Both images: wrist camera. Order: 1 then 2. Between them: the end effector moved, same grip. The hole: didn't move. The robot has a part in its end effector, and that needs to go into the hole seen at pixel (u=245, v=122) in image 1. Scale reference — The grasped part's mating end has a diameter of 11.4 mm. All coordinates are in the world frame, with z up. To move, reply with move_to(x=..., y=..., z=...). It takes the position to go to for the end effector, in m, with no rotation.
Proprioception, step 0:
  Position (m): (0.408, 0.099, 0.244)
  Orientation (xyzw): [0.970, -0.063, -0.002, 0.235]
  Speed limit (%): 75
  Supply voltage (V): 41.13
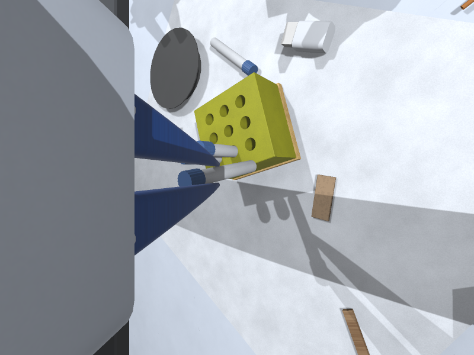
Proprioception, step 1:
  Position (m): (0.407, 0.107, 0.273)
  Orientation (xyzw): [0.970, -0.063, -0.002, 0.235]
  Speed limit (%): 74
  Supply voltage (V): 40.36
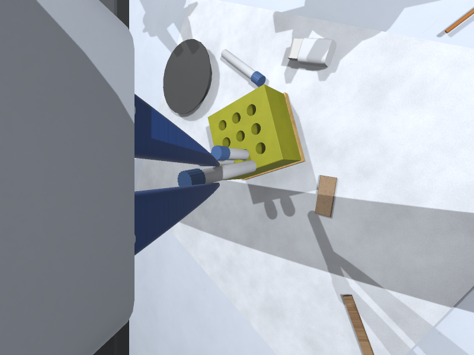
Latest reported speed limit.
74%
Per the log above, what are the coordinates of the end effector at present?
(0.407, 0.107, 0.273)
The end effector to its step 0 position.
move_to(x=0.408, y=0.099, z=0.244)
